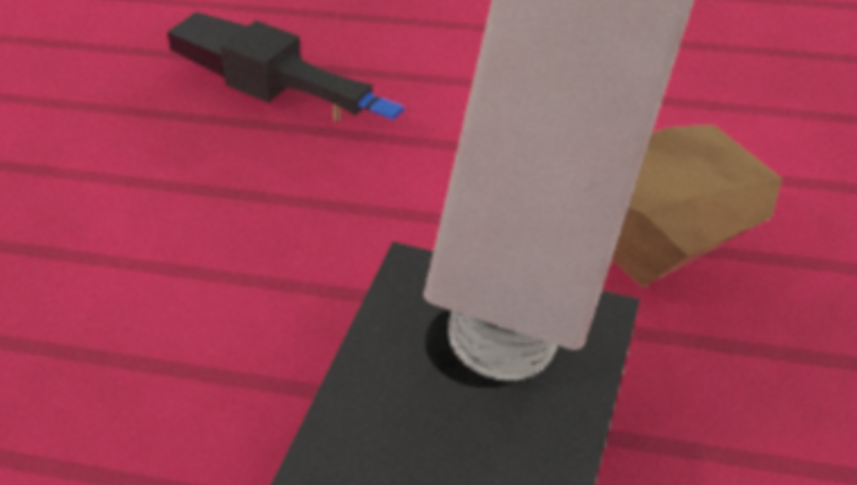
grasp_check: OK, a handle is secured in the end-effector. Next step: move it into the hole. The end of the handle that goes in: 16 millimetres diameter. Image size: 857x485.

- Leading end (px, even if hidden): (501, 338)
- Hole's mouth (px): (482, 342)
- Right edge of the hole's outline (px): (541, 349)
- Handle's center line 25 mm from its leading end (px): (534, 218)
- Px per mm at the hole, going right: 6.7
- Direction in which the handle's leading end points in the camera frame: [-0.04, 0.68, 0.73]
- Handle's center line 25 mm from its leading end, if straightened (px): (515, 210)
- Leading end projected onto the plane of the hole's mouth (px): (499, 355)
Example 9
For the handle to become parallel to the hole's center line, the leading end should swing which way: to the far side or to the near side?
Near side
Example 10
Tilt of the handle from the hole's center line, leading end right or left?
Left
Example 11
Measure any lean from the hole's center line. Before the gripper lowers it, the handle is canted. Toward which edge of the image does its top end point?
Right
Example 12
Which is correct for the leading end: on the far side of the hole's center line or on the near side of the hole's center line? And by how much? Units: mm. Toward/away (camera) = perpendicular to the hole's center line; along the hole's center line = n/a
2 mm to the near side
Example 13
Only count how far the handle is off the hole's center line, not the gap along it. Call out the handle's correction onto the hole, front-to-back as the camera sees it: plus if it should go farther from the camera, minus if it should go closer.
+2 mm
